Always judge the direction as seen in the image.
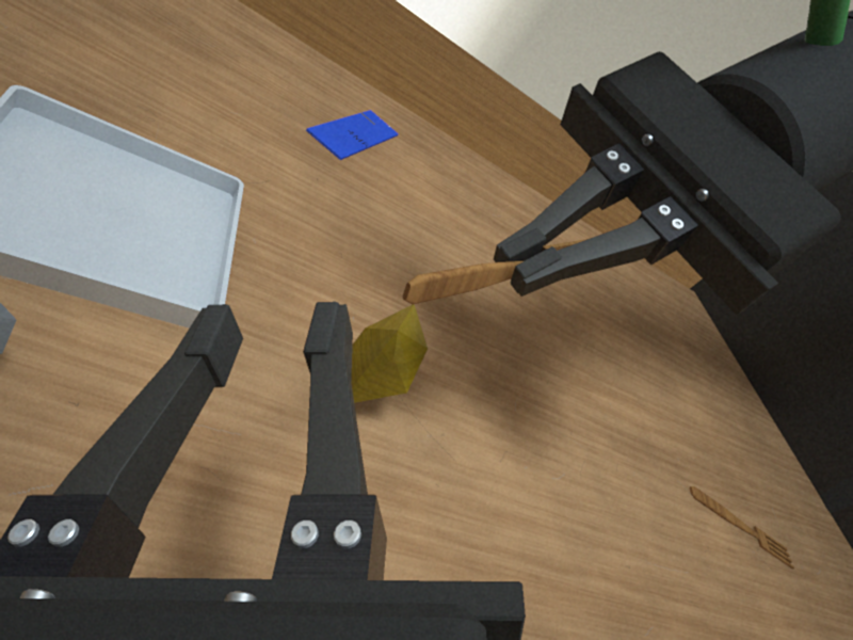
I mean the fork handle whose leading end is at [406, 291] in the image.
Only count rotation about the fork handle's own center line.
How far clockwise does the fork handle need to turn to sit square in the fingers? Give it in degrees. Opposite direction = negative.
16
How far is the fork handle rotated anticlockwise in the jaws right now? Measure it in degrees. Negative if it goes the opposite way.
16
